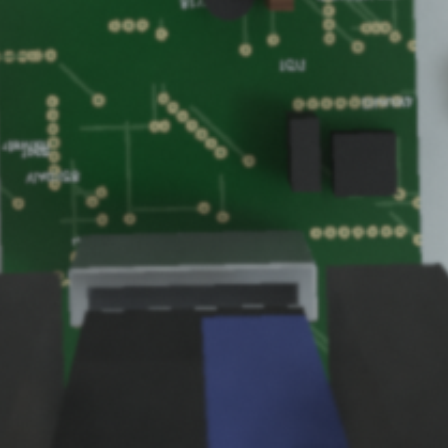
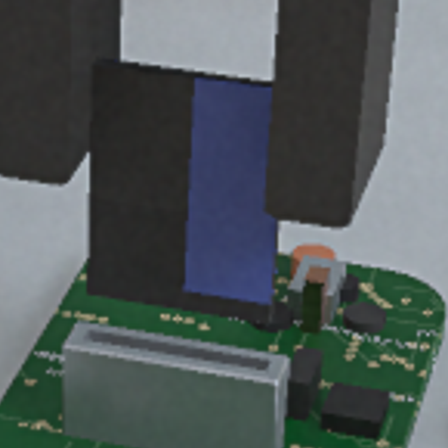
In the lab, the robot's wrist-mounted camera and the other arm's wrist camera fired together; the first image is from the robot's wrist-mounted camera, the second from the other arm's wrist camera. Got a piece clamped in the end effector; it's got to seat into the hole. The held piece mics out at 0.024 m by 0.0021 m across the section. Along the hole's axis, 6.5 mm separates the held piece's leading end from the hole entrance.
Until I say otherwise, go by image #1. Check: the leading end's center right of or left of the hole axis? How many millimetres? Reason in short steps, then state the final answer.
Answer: Leading end at (194, 317), hole at (192, 296)
Gap along the axis ≈ 6.5 mm
Pushed straight in, it lands at (193, 296)
Its miss has a component of 0.9 px right
Scale that way ≈ 8.6 px/mm
Offset = 0.9 / 8.6 = 0.1 mm
Answer: 0.1 mm right
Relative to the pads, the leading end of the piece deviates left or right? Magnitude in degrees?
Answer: 0°
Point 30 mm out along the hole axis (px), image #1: (196, 414)
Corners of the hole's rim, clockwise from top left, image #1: (86, 287), (298, 282), (299, 305), (87, 310)
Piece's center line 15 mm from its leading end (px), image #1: (196, 374)
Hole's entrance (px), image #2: (176, 349)
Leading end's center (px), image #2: (178, 306)
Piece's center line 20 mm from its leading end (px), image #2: (185, 164)
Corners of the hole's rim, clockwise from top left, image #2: (88, 329), (271, 360), (266, 371), (82, 339)
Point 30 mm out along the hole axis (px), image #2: (186, 138)
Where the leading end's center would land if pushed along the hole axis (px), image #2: (176, 350)
